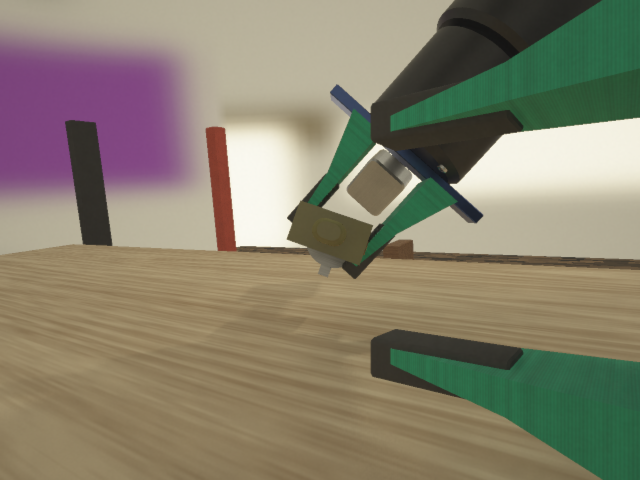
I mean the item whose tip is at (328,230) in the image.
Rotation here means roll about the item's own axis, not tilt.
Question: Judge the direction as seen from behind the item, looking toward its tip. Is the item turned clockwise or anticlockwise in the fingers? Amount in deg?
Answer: 23° clockwise
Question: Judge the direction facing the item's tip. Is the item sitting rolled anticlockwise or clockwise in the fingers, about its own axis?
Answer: Anticlockwise
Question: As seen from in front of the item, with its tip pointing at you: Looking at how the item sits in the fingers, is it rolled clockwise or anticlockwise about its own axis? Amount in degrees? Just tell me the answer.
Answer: 23° anticlockwise
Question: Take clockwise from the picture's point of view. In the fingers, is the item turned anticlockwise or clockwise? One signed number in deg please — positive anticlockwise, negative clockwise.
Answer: 23
